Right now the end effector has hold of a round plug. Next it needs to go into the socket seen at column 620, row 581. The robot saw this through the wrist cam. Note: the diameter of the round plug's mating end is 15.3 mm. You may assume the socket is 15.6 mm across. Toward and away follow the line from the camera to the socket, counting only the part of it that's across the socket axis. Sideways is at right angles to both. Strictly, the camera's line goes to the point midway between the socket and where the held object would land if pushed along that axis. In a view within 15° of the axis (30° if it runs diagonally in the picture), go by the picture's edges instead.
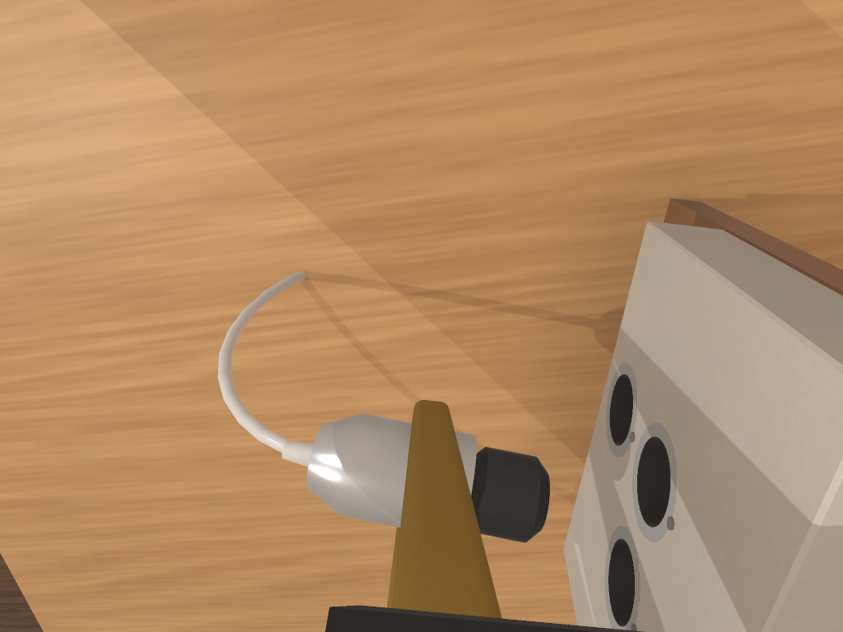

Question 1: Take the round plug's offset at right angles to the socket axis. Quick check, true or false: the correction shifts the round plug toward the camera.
False

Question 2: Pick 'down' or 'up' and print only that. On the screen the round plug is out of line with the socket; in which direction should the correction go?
down

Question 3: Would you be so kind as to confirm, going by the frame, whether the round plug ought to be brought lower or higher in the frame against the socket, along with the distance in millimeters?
Lower, 12.0 mm

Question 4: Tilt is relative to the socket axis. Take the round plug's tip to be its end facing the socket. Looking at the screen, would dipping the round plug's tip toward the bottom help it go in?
No

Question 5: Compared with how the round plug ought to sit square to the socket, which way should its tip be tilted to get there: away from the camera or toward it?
Toward it
